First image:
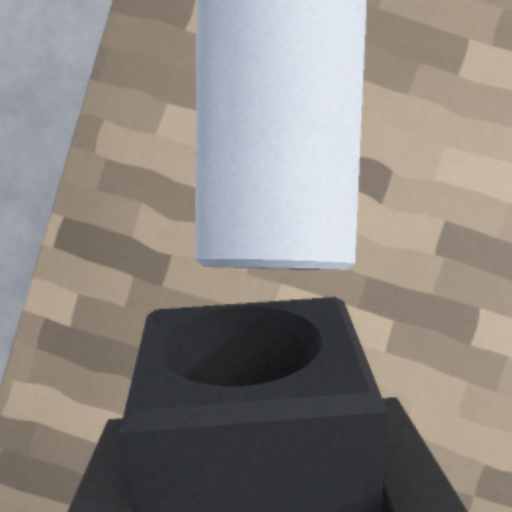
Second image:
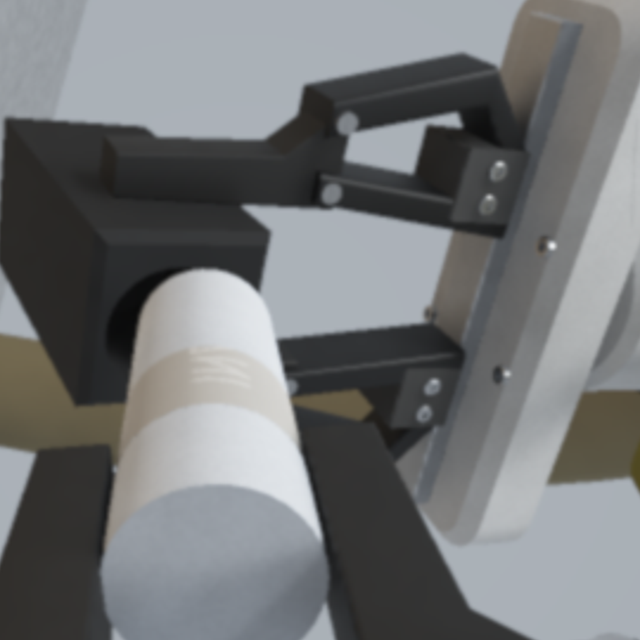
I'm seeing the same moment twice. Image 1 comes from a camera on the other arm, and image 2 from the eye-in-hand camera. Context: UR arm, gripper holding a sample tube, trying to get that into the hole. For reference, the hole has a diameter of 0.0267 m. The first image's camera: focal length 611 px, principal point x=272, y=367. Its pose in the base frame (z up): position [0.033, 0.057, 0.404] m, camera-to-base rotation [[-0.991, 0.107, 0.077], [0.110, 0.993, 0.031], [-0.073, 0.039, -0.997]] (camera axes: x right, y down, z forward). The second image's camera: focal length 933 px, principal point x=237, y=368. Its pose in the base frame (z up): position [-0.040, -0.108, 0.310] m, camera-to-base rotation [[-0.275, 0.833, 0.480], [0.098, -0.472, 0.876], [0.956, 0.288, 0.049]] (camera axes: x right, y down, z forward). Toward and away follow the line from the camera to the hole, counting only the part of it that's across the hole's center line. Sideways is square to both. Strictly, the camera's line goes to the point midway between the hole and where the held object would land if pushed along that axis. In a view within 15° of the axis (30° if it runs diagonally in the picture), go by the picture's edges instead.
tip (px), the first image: x=274, y=268
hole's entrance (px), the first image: x=241, y=342
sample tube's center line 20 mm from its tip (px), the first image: x=278, y=132
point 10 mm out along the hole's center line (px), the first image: x=236, y=286
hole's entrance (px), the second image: x=170, y=329
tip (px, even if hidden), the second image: x=205, y=331
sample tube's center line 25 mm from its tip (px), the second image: x=207, y=384
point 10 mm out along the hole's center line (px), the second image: x=189, y=353
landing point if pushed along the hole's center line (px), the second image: x=179, y=301
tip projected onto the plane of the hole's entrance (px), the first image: x=278, y=342
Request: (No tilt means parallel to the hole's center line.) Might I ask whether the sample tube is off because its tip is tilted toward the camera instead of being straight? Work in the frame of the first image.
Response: Yes
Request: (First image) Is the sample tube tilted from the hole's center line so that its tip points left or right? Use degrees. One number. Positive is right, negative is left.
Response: -5
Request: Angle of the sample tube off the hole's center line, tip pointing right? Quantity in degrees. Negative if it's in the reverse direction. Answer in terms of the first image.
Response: -5
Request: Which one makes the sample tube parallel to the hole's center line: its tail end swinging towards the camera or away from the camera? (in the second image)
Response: away
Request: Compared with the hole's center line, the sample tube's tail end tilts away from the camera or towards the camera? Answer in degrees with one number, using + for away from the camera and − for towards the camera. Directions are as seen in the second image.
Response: -20
